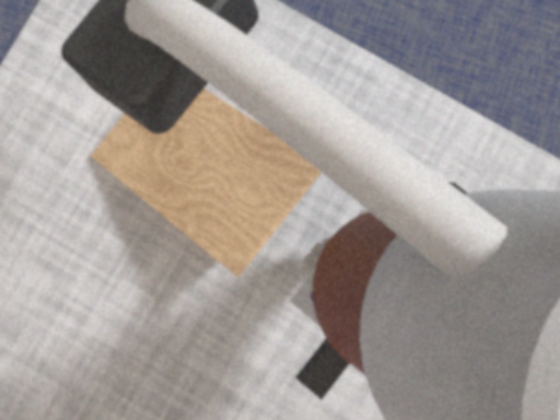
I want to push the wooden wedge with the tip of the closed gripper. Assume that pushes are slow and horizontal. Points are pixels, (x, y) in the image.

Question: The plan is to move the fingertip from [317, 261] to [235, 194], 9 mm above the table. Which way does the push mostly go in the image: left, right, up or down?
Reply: left

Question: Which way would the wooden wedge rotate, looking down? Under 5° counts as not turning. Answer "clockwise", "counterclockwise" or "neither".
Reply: neither
